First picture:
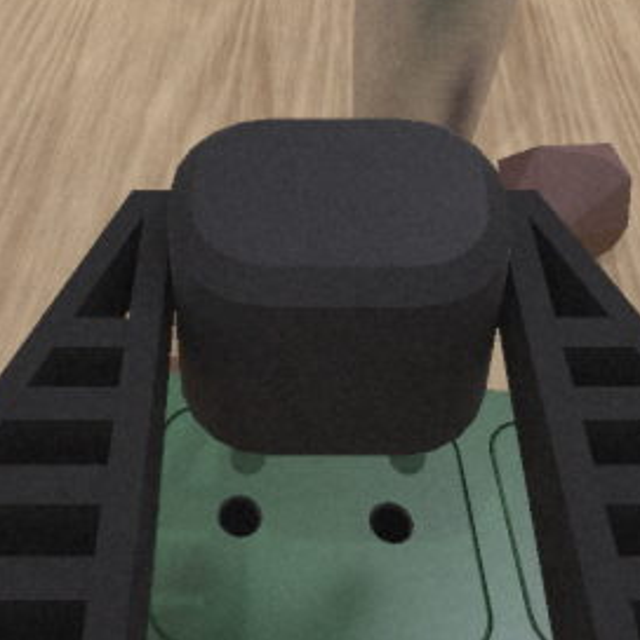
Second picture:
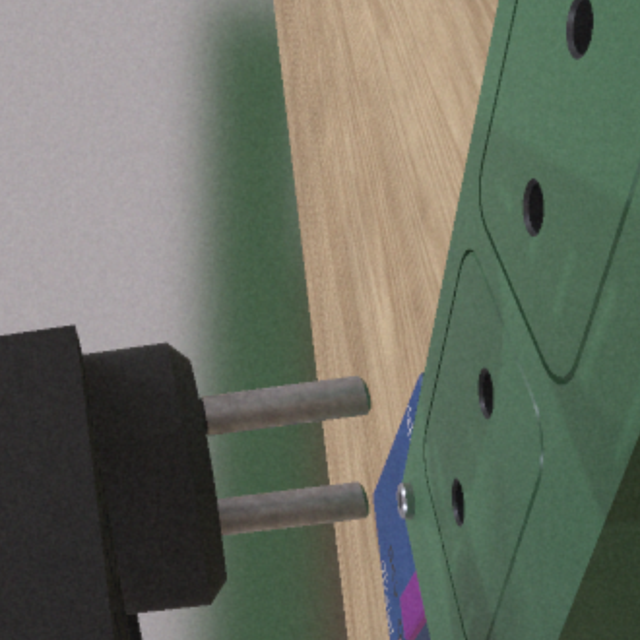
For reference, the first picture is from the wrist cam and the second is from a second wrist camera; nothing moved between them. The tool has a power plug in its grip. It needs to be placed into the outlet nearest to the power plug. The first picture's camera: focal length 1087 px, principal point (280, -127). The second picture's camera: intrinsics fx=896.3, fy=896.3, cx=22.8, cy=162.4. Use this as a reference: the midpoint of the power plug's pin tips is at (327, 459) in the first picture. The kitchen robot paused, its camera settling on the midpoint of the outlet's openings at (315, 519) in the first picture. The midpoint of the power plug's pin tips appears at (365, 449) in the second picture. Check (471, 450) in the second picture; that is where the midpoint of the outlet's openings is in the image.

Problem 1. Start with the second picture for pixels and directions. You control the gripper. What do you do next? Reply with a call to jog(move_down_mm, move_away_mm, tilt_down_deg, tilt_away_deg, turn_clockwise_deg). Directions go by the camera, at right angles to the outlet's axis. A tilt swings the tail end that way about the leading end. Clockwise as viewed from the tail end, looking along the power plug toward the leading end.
jog(-0.8, 0.6, -11, 2, -1)
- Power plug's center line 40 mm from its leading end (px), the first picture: (336, 238)
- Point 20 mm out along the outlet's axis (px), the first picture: (334, 402)
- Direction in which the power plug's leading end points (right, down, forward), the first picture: [0.00, 0.84, 0.54]
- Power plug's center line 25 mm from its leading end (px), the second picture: (156, 476)
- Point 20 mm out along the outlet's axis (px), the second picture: (294, 438)
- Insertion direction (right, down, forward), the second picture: [0.98, 0.01, -0.19]
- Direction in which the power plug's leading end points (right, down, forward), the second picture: [0.98, -0.16, -0.10]
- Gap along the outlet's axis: 12 mm
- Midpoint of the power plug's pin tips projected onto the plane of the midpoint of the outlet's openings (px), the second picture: (473, 457)
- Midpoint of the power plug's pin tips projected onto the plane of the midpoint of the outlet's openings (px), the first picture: (316, 526)
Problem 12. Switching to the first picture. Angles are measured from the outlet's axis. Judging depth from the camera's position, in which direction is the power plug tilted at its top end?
Toward the camera's position
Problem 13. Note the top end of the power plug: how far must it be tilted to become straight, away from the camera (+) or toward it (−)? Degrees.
10.7°
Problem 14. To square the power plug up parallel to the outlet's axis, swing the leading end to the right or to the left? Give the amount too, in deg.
Left, 3.8°
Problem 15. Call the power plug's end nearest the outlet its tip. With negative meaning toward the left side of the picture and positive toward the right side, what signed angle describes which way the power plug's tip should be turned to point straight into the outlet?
-3.8°
